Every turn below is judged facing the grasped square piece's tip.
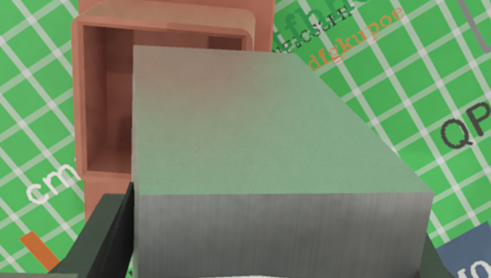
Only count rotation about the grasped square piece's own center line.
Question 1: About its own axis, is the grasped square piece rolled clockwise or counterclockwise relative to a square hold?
counterclockwise
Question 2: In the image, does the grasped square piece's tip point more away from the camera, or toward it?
away
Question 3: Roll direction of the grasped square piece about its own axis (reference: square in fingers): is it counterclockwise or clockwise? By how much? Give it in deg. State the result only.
counterclockwise, 3°
